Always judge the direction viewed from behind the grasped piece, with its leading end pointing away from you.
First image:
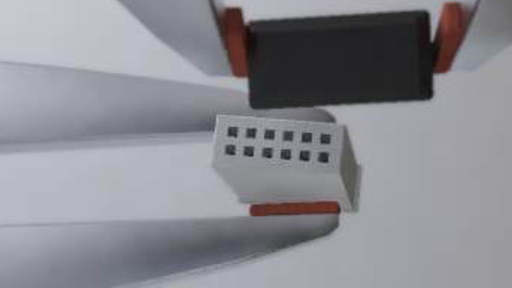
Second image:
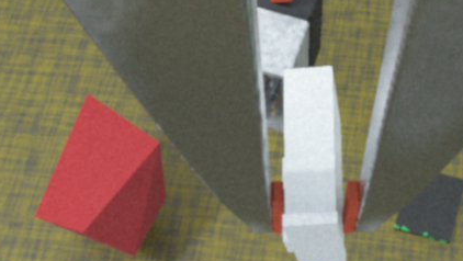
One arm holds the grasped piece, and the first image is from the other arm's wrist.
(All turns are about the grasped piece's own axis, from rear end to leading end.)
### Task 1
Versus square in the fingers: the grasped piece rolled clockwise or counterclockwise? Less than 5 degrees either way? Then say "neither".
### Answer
Counterclockwise
